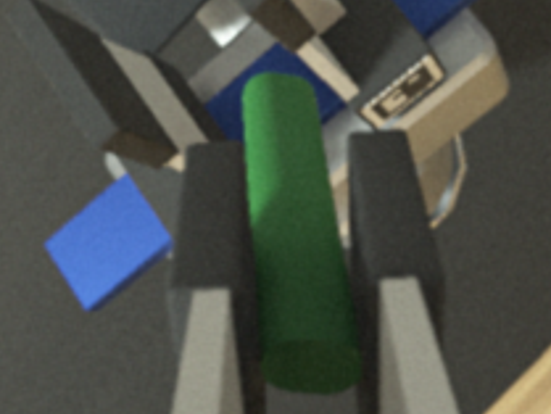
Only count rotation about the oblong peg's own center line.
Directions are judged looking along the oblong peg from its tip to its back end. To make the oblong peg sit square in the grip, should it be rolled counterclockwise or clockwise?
clockwise
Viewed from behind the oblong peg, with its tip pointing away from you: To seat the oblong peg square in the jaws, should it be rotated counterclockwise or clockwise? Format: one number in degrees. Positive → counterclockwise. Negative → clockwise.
+15
